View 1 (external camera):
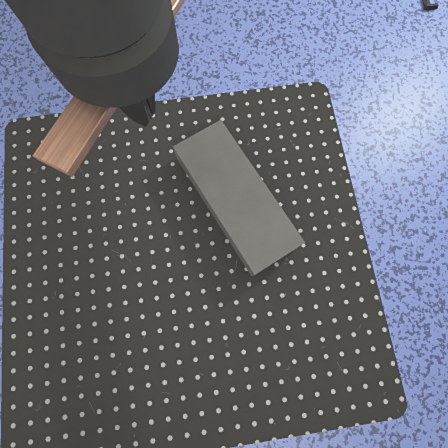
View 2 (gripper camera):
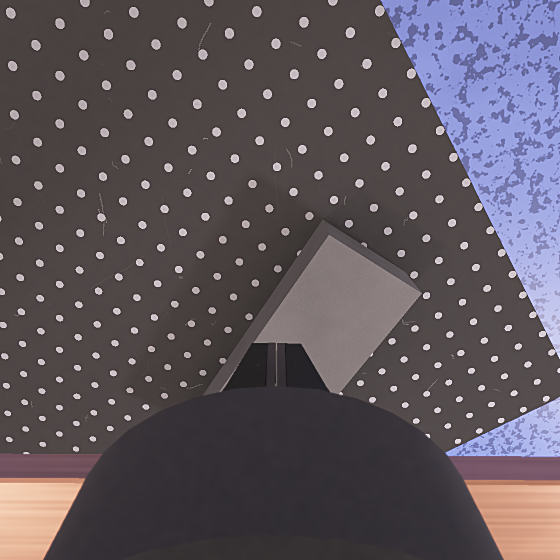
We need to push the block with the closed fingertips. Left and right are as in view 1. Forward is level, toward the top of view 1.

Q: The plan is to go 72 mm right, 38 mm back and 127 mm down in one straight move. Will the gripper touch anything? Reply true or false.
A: true
